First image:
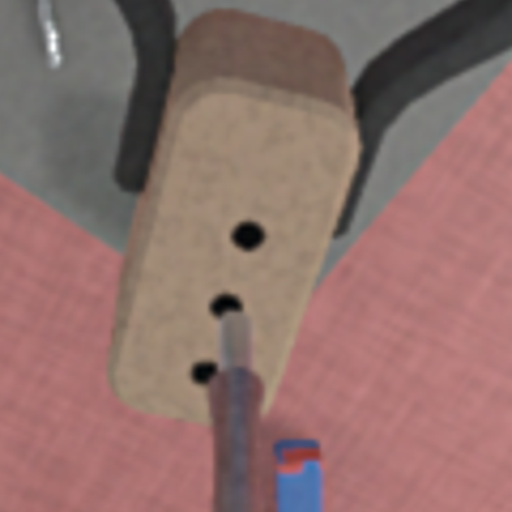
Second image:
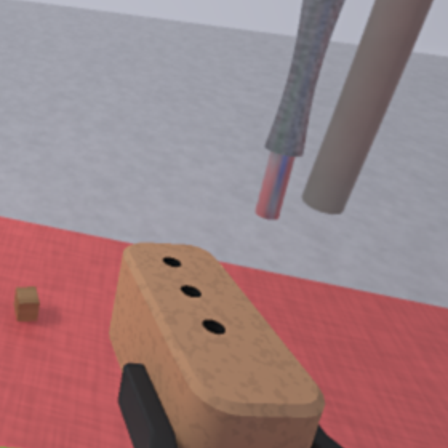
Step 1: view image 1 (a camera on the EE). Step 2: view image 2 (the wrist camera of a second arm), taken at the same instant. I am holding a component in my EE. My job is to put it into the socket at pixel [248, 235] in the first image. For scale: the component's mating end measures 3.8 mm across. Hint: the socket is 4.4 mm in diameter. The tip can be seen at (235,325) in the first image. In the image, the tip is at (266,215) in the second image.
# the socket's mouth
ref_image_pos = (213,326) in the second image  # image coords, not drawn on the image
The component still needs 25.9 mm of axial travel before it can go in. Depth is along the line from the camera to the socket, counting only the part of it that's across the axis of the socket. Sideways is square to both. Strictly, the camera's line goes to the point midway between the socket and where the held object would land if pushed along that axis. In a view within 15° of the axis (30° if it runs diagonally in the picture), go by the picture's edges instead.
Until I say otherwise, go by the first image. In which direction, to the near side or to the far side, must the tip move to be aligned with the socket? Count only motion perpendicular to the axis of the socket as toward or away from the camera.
far side

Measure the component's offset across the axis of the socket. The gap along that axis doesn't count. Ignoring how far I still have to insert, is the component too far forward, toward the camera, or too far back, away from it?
It's too far forward.
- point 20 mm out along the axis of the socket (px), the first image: (250,322)
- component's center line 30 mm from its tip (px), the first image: (236,509)
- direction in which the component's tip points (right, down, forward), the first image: [0.00, -0.60, 0.80]
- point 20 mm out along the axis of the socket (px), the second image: (236,235)
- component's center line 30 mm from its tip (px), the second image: (311,43)
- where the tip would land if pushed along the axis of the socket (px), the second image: (234,338)
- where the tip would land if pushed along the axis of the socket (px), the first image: (234,210)
